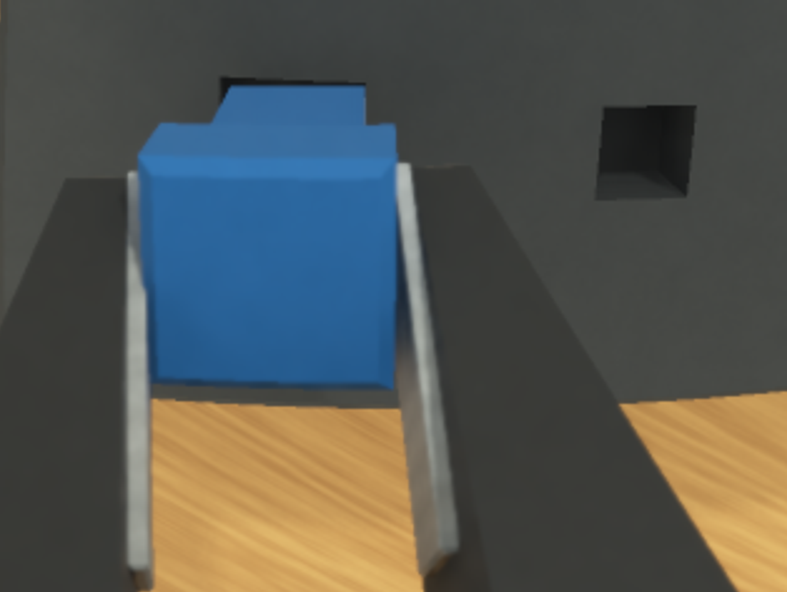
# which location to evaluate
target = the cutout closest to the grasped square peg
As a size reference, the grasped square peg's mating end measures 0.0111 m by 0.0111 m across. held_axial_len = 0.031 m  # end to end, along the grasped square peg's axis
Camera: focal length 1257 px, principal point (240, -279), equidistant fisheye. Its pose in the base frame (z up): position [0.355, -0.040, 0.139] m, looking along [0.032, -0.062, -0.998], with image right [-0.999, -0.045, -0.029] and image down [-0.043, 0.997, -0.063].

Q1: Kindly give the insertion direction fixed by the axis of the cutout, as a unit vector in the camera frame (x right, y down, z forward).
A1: [0.03, 0.06, 1.00]

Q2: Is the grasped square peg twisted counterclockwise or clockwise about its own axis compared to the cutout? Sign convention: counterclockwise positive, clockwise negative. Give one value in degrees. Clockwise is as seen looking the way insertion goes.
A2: 3.4

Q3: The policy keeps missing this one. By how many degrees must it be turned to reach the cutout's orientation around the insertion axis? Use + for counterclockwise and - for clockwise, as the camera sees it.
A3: -3.4°

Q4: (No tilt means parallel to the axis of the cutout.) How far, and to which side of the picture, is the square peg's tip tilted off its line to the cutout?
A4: 4.4° to the right

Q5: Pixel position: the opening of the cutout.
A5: (288, 149)

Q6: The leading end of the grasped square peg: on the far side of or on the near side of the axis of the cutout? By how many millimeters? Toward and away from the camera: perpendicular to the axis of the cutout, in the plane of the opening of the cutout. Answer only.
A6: 1.2 mm to the near side

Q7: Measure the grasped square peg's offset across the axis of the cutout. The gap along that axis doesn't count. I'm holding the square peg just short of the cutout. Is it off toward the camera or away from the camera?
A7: It's off toward the camera.

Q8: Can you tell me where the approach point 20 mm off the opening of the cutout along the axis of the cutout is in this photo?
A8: (291, 223)

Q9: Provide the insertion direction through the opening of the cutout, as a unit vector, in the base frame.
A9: [0.00, 0.00, -1.00]

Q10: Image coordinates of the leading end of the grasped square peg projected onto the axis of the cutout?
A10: (289, 162)

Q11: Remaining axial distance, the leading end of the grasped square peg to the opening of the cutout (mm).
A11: 4.0 mm

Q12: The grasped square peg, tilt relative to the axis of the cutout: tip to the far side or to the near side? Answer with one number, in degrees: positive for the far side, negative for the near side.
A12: 0.6

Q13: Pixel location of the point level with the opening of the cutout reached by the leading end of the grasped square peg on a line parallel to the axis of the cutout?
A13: (297, 136)

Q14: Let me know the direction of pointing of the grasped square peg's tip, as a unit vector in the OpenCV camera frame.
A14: [0.11, 0.07, 0.99]

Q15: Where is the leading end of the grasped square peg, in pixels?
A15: (298, 148)

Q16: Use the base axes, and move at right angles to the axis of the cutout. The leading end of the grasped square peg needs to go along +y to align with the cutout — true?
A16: Yes
